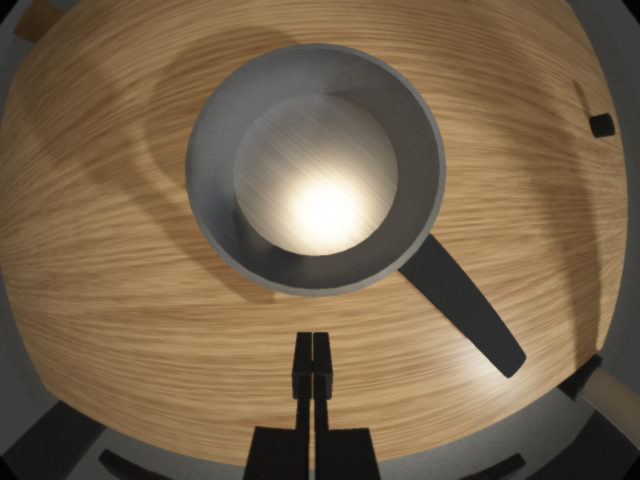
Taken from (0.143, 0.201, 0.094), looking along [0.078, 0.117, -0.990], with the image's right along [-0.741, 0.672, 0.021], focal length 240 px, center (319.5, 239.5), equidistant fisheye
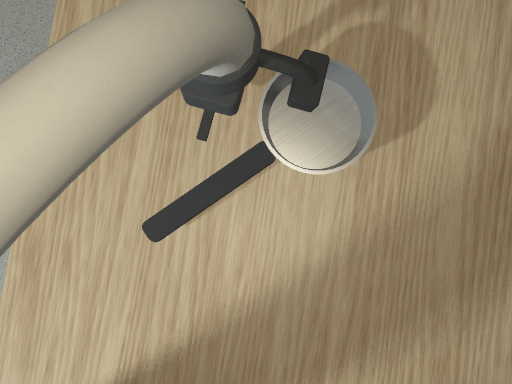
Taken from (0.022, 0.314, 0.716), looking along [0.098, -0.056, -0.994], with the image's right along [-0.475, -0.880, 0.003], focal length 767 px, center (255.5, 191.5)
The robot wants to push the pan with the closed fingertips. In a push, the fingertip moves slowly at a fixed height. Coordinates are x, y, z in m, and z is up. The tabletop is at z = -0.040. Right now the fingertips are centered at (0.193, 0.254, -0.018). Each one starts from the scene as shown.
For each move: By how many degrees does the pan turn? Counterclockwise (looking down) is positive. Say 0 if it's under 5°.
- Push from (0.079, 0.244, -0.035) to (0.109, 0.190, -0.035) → 29
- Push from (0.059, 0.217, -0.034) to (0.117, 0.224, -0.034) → -22
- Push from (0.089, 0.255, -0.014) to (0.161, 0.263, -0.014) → -43
